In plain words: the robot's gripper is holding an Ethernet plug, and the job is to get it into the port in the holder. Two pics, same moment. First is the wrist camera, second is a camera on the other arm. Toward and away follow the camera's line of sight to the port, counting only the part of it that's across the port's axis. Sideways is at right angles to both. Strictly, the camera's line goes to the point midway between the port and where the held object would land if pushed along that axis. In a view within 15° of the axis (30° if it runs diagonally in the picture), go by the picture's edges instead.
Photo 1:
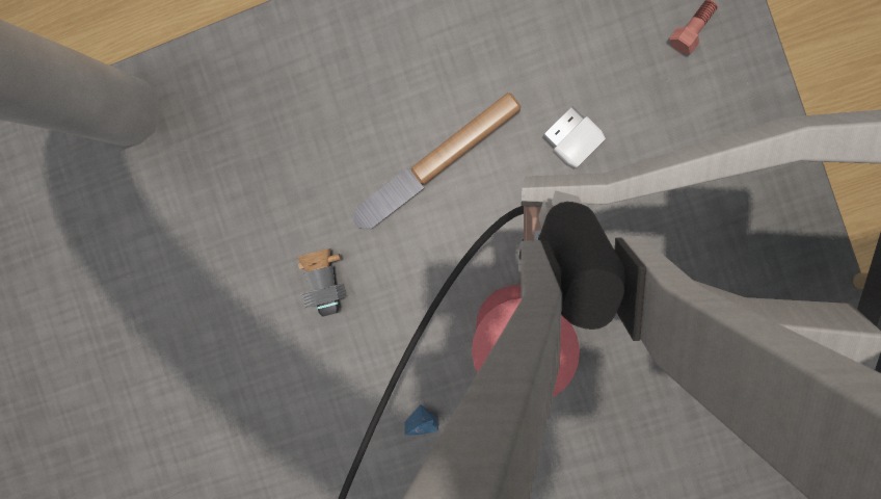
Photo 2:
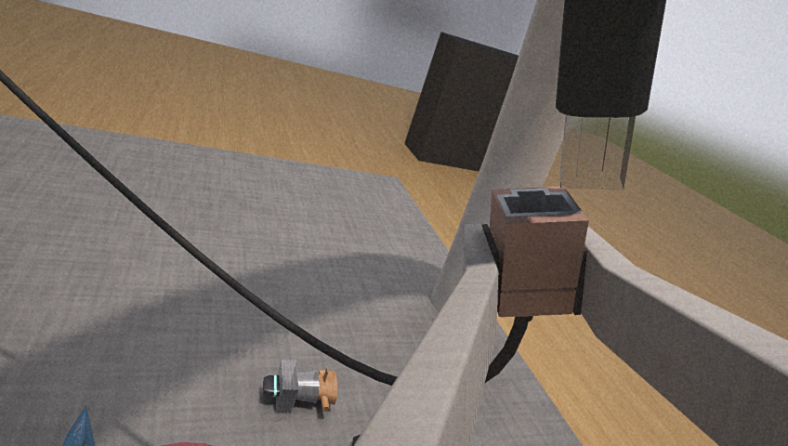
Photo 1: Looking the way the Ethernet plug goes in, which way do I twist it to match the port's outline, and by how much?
Counterclockwise, 17°
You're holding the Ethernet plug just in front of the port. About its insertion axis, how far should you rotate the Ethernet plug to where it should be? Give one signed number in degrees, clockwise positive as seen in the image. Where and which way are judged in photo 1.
-17°
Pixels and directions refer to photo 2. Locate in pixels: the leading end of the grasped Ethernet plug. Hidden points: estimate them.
(590, 183)
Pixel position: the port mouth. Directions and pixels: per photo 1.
(558, 242)
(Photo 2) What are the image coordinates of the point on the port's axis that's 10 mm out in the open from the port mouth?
(542, 158)
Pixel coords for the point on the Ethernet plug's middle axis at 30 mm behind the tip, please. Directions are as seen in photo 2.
(610, 23)
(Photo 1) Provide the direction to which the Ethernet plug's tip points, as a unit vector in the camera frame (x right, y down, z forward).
[0.09, -0.38, 0.92]
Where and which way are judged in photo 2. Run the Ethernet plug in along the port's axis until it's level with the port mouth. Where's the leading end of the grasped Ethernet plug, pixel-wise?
(587, 200)
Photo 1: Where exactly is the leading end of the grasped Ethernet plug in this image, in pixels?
(560, 212)
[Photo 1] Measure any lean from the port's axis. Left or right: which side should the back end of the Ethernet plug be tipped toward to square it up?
Right
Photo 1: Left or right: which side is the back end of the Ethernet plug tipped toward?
Left
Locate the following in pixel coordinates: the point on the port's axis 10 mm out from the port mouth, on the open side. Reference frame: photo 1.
(564, 255)
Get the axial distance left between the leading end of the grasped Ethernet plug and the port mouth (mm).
4 mm
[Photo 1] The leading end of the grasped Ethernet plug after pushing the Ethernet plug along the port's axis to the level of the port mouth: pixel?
(557, 208)
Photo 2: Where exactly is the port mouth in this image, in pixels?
(537, 203)
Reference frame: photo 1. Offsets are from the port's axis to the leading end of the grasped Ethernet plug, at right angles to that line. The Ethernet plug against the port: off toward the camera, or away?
toward the camera
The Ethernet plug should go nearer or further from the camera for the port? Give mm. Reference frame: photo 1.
Further, 9 mm.
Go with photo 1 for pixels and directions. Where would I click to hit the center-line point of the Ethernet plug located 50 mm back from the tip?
(590, 294)
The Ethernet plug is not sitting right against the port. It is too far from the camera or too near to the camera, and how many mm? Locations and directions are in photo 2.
Too far from the camera, by 4 mm.
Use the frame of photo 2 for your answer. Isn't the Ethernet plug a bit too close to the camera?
No
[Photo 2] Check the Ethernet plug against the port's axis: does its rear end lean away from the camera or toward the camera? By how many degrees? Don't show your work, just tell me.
away, 3°
